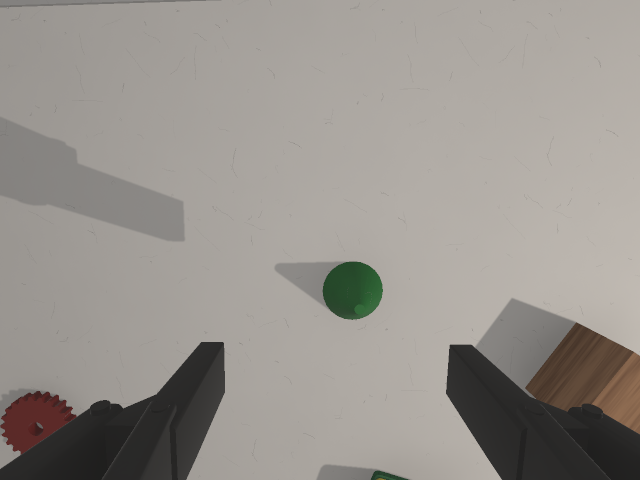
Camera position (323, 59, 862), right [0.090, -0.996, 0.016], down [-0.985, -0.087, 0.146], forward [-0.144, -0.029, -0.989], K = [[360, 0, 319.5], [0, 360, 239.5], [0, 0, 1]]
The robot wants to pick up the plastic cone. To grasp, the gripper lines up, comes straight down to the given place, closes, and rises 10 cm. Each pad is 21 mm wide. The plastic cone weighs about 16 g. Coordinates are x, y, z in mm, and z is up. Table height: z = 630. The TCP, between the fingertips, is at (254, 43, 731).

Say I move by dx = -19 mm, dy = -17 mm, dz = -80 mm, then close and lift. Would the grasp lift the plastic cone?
No

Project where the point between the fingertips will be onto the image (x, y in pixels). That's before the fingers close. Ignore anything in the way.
(353, 334)

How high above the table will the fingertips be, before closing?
21 mm

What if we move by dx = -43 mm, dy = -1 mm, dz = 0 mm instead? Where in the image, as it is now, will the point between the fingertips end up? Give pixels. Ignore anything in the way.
(329, 467)

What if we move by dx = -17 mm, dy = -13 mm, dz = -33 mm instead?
(356, 369)

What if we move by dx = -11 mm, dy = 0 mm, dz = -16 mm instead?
(332, 374)

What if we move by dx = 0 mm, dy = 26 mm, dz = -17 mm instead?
(274, 345)

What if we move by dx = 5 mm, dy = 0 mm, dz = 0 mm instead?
(338, 358)

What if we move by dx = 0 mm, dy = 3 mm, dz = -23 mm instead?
(327, 343)

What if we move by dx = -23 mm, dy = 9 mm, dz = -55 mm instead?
(310, 355)

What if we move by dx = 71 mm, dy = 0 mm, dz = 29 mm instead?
(367, 183)
